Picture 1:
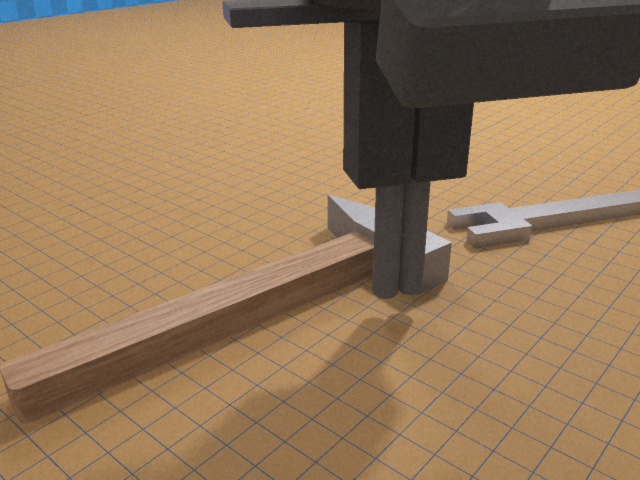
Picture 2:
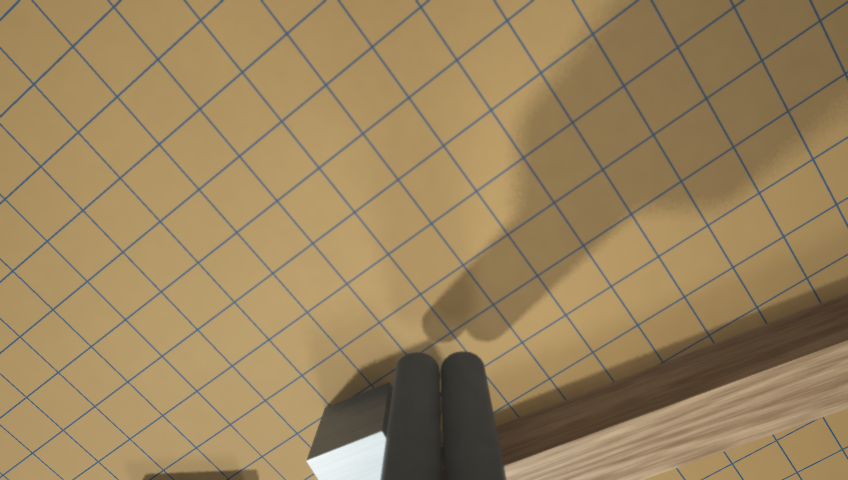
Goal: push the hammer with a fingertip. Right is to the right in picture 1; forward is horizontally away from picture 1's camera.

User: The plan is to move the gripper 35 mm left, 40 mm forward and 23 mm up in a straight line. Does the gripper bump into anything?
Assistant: No.
